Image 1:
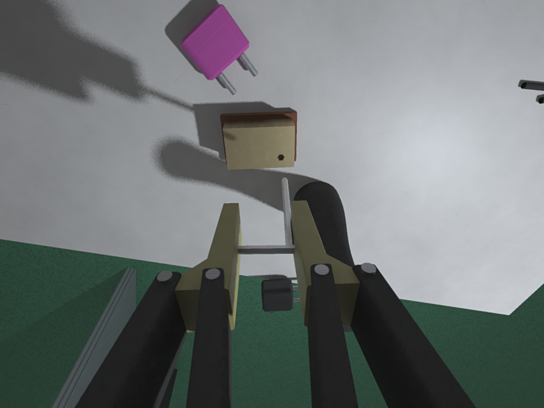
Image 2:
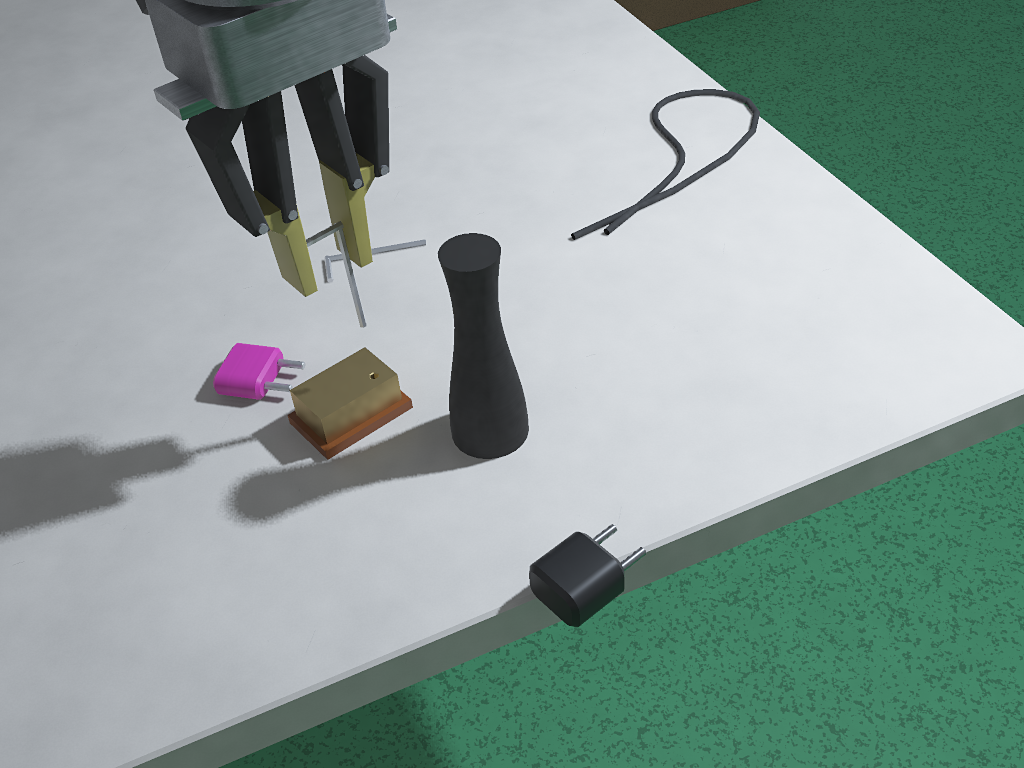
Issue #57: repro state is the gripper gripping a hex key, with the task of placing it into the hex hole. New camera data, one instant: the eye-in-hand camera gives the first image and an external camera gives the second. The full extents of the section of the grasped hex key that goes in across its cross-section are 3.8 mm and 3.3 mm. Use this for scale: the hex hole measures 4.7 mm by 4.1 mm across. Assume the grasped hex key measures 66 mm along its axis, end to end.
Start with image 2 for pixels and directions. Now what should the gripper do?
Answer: It's lined up and straight, so push it straight in.
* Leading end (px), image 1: (284, 179)
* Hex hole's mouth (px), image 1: (280, 157)
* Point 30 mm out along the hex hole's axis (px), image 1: (284, 176)
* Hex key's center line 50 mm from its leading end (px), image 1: (288, 229)
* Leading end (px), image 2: (363, 325)
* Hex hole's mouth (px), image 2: (374, 375)
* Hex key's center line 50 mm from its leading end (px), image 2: (343, 248)
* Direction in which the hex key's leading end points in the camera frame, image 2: [0.10, 0.70, 0.70]
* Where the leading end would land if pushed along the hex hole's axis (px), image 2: (373, 375)
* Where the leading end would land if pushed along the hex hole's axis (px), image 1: (280, 157)
